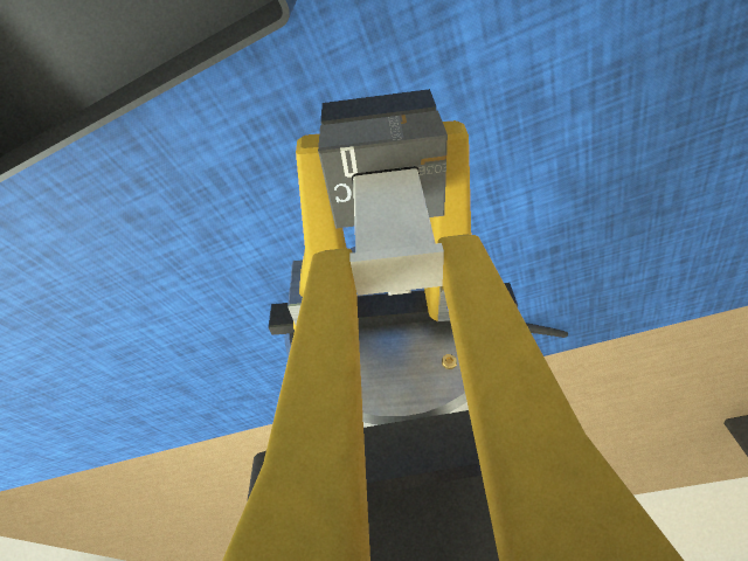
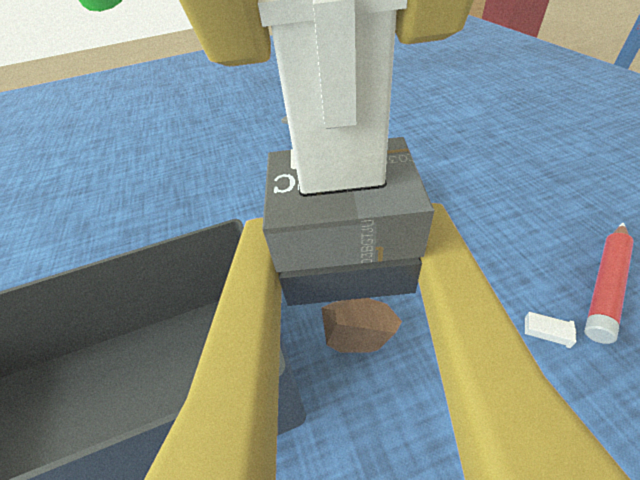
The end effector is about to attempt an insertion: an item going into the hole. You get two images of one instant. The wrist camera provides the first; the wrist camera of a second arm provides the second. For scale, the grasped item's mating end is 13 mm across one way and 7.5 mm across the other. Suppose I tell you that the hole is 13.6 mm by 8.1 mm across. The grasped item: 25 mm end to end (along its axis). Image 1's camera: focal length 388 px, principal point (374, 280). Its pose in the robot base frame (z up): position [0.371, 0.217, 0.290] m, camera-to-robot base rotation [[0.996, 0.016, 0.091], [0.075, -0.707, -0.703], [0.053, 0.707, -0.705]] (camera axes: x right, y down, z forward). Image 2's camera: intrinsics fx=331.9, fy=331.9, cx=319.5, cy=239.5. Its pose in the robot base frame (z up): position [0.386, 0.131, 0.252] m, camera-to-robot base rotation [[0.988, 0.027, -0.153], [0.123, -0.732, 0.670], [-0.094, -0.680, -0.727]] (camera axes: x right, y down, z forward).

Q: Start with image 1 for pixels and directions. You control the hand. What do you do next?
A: It's lined up and straight, so slide it straight in.
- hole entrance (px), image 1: (386, 187)
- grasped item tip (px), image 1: (386, 187)
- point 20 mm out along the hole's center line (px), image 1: (395, 253)
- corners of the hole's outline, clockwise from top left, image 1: (350, 173), (419, 165), (419, 199), (356, 206)
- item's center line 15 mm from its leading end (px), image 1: (392, 234)
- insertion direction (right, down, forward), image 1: [-0.05, -0.73, 0.68]
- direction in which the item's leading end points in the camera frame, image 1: [-0.05, -0.73, 0.68]
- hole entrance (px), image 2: (340, 176)
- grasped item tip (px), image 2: (340, 175)
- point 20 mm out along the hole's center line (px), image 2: (332, 37)
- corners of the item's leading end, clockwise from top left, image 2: (299, 166), (377, 157), (385, 185), (300, 195)
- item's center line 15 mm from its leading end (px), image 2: (335, 80)
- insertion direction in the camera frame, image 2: [0.09, 0.66, 0.75]
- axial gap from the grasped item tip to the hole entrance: 0 mm
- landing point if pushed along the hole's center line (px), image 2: (340, 176)
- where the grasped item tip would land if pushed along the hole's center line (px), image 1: (386, 187)
